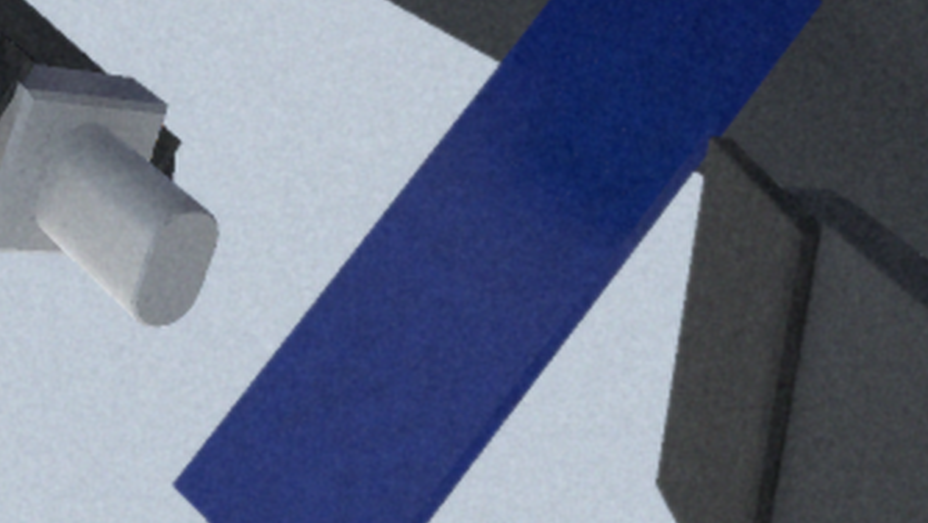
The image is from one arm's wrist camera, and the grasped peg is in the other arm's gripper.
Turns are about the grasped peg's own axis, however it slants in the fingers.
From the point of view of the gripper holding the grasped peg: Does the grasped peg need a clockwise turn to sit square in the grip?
no
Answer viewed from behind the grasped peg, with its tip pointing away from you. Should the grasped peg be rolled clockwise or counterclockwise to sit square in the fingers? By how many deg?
counterclockwise, 18°
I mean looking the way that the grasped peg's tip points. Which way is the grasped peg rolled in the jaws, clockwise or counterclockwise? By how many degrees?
clockwise, 18°
